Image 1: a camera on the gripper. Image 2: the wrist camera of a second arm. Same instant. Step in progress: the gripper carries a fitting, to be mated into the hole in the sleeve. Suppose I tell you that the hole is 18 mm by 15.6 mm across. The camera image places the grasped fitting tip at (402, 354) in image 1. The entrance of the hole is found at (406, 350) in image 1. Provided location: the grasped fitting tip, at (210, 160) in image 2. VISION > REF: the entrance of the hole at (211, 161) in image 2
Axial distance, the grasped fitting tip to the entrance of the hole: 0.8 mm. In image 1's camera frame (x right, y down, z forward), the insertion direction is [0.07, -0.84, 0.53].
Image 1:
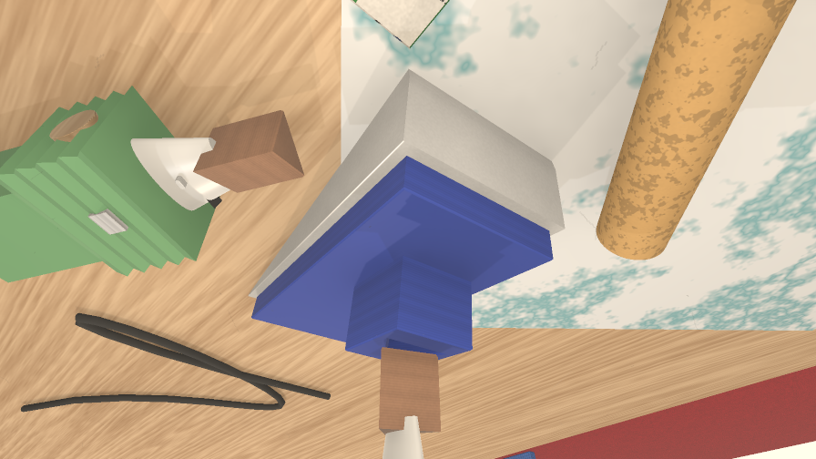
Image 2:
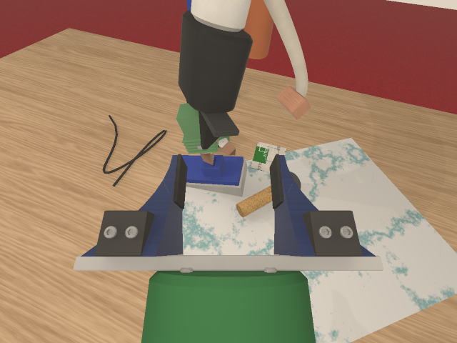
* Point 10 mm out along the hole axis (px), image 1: (403, 388)
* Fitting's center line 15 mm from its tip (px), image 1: (401, 412)
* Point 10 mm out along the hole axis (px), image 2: (209, 156)
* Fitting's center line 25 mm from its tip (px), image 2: (205, 149)
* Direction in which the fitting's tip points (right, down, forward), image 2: [0.17, 0.55, 0.82]
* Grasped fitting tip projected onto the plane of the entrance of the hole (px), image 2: (210, 161)
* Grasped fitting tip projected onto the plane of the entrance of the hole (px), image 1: (402, 352)
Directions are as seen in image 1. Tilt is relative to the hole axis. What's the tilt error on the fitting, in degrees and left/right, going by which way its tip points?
4° left
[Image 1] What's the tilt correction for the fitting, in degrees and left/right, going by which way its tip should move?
4° right
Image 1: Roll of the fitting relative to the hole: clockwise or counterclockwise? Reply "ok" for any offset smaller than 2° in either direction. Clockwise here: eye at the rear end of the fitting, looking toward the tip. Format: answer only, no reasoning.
Counterclockwise
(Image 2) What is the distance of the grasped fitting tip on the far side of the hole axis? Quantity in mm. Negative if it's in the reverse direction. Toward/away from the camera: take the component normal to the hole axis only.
1.0
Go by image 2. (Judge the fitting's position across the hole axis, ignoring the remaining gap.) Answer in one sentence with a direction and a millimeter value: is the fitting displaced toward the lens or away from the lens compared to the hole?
It is displaced 1.0 mm away from the lens.
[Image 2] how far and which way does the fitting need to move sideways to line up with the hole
1.6 mm right
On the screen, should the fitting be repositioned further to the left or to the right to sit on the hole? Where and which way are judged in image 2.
It should be repositioned further to the right.
